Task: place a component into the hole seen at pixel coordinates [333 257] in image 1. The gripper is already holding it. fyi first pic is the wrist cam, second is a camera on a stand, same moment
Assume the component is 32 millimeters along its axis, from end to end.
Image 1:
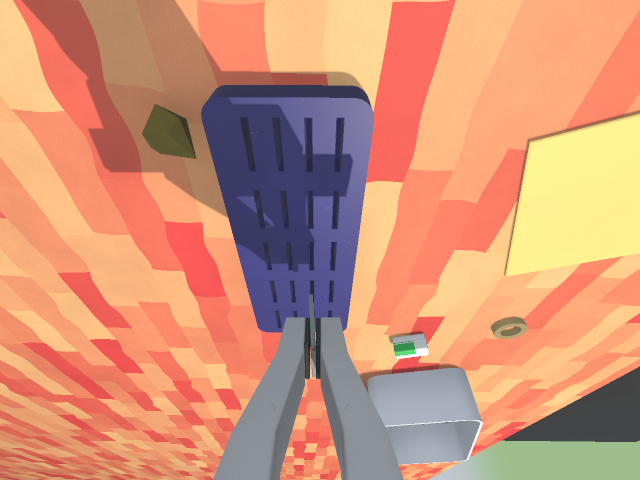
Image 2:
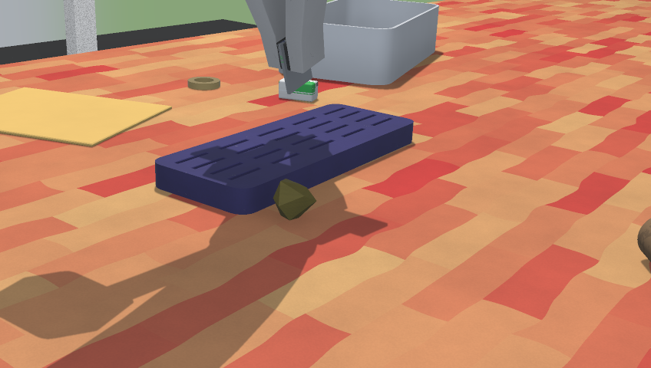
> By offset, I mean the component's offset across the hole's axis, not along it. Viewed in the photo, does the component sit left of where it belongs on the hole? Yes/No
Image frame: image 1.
Yes

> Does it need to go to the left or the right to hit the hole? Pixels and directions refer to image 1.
right

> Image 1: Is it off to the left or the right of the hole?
left

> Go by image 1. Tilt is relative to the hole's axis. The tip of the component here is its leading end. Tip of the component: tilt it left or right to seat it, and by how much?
Right by 4°

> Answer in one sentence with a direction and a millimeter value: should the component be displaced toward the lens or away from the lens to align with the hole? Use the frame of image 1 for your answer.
It should be displaced 12 mm toward the lens.

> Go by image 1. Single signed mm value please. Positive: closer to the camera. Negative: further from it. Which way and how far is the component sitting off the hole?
-12

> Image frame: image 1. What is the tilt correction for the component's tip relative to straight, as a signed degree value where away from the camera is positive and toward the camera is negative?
-15°

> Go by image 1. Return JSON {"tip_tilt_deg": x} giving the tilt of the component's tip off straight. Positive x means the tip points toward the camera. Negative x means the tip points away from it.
{"tip_tilt_deg": -15}
